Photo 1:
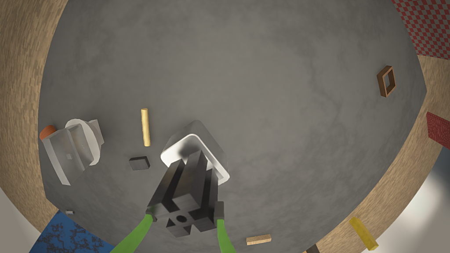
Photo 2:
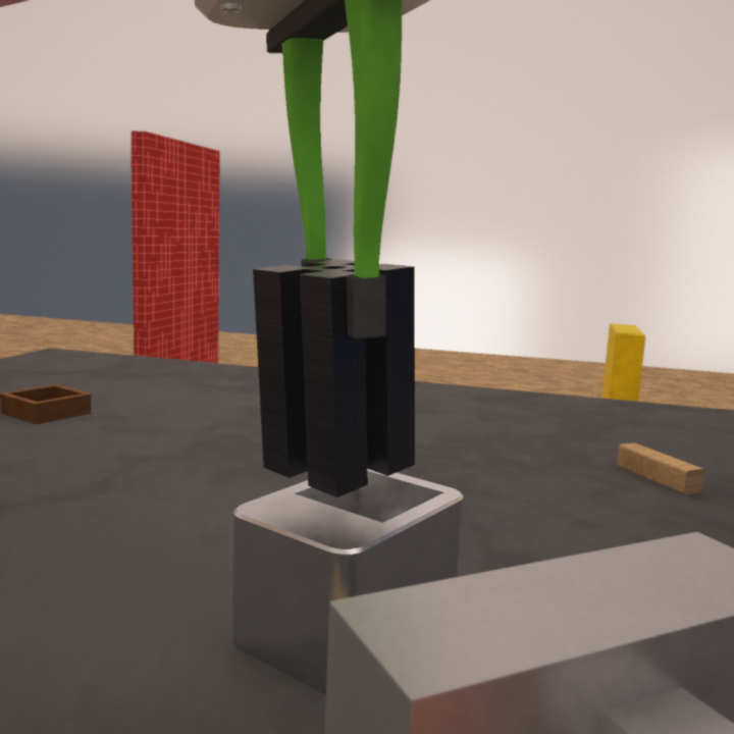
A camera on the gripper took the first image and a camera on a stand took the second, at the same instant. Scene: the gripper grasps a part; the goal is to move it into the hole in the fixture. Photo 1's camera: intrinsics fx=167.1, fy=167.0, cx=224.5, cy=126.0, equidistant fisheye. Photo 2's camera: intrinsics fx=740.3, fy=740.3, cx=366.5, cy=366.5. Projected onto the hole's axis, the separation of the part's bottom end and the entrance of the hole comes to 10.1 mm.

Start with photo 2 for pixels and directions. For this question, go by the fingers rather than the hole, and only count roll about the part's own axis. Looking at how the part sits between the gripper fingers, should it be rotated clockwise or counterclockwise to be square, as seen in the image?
Clockwise
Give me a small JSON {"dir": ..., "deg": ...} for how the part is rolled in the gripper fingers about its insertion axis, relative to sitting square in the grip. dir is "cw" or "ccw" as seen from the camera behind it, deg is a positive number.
{"dir": "ccw", "deg": 26}
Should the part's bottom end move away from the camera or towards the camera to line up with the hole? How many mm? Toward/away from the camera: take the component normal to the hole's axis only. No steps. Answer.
Away, 7.2 mm
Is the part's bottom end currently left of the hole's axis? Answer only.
Yes
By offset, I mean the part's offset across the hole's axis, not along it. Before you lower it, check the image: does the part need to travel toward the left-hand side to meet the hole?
No
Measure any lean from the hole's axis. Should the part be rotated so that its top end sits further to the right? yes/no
yes
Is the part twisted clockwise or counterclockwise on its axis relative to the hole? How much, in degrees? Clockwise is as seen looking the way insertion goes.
Clockwise, 8°
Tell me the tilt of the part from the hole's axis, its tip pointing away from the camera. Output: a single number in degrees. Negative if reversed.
4
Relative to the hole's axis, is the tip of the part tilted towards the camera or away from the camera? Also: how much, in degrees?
Away, 4°
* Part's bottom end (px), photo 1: (194, 170)
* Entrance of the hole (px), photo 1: (200, 174)
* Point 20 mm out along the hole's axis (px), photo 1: (199, 188)
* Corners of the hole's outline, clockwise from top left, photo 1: (177, 170), (204, 154), (224, 177), (197, 191)
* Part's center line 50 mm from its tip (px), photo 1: (183, 212)
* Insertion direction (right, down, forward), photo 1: [-0.06, -0.35, 0.94]
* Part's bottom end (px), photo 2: (339, 466)
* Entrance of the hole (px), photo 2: (370, 493)
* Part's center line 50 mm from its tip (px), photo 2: (334, 288)
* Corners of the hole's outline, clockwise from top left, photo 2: (293, 493), (360, 468), (444, 492), (382, 522)
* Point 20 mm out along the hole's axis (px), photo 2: (373, 426)
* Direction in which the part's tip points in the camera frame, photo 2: [0.02, 0.97, 0.24]
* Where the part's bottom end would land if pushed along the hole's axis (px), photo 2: (338, 500)
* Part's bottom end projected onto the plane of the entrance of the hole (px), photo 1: (195, 164)
